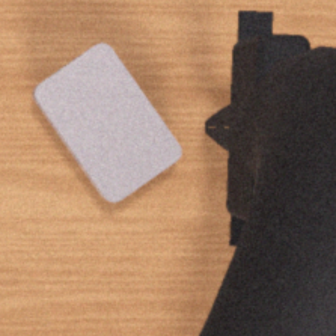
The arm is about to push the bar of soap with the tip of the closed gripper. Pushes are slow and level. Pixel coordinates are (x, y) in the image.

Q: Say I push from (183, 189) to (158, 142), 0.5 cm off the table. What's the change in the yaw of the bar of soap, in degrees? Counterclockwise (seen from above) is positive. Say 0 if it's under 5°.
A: 12
